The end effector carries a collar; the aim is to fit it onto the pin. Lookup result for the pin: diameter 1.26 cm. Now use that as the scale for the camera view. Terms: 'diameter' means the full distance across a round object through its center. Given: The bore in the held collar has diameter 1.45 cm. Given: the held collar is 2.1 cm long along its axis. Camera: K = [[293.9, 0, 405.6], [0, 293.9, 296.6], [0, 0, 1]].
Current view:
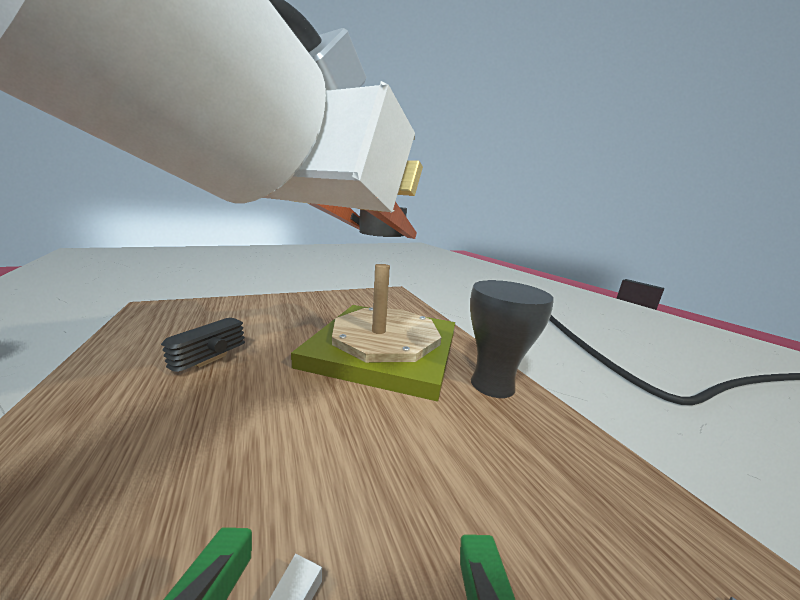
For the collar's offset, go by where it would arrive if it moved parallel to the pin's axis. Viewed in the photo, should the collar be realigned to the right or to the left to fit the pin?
Right
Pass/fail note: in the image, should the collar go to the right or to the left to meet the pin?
To the right
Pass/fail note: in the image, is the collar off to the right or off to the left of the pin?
Off to the left
